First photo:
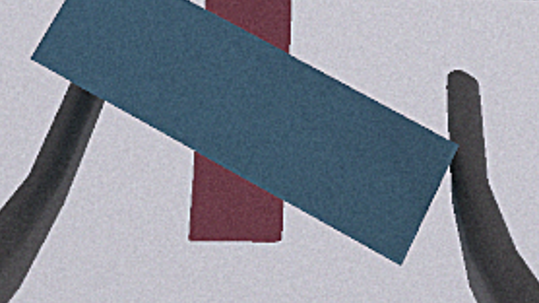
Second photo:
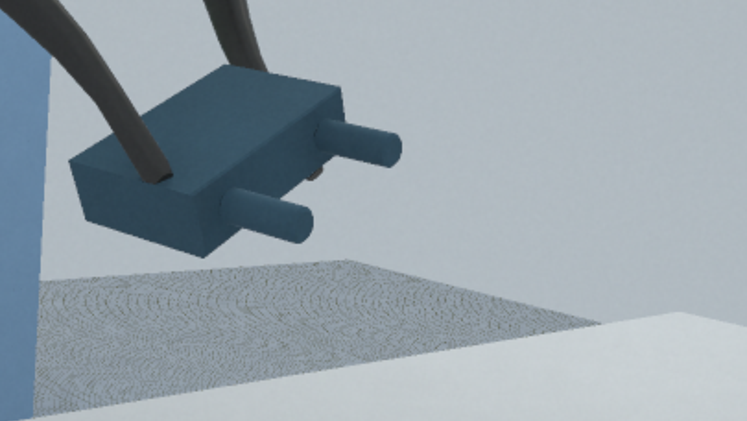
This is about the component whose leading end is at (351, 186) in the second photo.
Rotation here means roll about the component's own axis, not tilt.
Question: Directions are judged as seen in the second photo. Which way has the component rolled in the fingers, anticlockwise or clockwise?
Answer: anticlockwise
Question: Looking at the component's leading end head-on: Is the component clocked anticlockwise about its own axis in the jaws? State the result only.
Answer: yes
